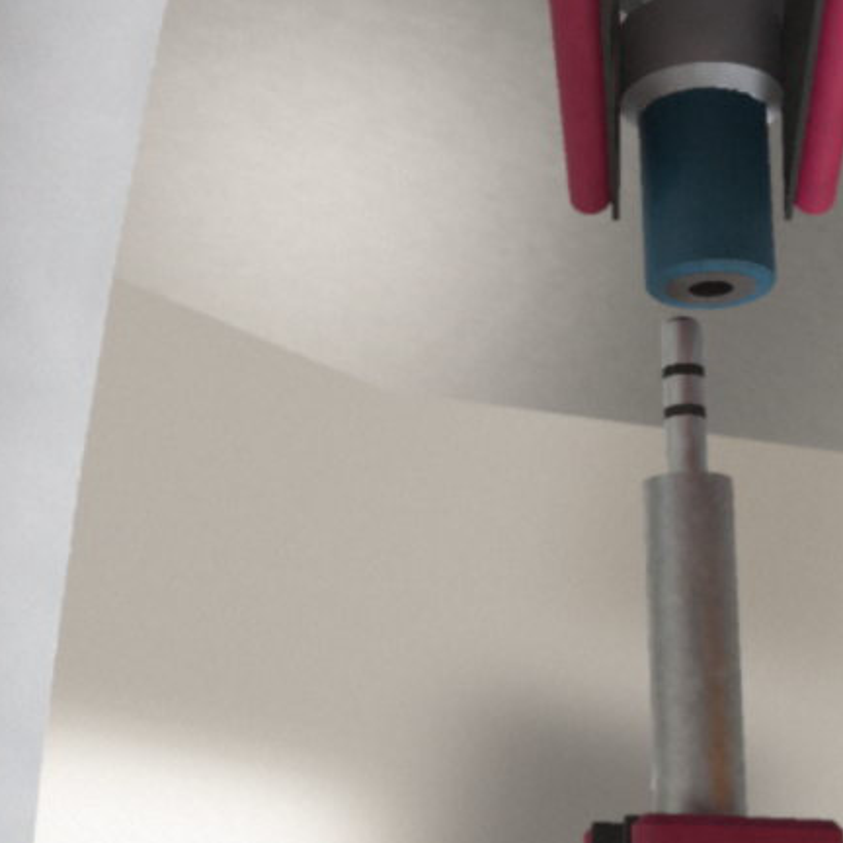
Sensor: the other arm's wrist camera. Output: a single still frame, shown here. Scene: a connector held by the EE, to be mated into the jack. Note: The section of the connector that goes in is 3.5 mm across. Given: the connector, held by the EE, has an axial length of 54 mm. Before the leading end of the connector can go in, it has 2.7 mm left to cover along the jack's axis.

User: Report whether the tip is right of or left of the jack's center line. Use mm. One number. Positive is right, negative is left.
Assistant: -2.6
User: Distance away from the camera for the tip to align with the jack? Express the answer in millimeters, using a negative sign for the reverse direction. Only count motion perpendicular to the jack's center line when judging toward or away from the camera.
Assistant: -0.2
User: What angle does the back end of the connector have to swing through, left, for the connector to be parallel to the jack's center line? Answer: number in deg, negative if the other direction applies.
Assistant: 0
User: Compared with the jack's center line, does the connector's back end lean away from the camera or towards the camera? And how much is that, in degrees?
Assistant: 1° towards
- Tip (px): [681, 321]
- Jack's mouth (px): [710, 288]
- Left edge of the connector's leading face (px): [667, 322]
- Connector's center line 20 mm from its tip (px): [690, 552]
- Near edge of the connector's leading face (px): [680, 316]
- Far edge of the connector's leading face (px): [681, 326]
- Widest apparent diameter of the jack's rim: 46 px
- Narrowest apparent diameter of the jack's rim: 16 px
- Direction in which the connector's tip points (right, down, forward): [-0.04, -0.99, 0.11]
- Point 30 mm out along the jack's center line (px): [727, 638]
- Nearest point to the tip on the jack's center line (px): [712, 318]
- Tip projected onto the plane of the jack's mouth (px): [680, 291]
